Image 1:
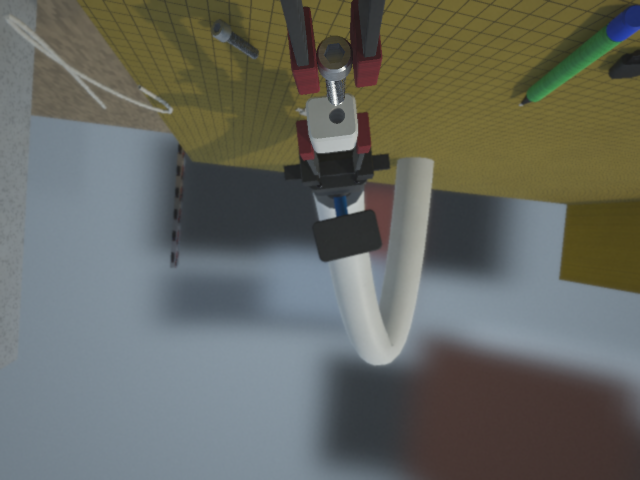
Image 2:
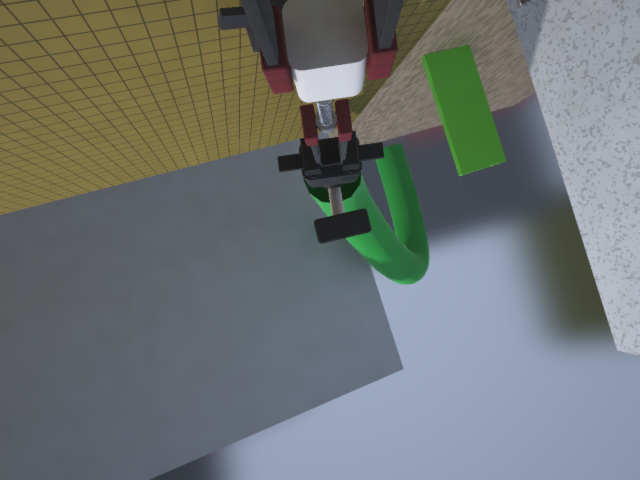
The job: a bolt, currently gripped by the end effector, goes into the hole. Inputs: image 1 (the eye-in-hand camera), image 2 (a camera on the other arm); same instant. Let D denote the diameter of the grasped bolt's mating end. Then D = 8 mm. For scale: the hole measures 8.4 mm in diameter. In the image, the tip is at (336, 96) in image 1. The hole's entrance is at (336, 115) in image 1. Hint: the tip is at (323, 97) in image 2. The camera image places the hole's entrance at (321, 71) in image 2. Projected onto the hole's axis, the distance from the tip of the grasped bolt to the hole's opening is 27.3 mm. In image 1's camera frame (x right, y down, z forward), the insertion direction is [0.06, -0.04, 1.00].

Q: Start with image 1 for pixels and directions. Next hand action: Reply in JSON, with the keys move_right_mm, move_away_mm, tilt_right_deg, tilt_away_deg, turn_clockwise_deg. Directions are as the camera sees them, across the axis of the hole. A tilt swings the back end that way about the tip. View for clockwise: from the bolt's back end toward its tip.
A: {"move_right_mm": -0.1, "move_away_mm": 0.1, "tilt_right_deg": 0, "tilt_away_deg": 0, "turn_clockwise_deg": 0}
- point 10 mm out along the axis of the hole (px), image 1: (336, 109)
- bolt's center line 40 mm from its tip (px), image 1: (334, 53)
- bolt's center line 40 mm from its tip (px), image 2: (326, 123)
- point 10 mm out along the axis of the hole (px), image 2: (322, 82)
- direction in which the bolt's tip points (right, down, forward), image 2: [-0.05, 0.02, -1.00]
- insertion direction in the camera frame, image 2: [-0.05, 0.02, -1.00]
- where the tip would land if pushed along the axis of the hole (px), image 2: (320, 72)
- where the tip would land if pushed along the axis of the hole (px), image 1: (337, 115)
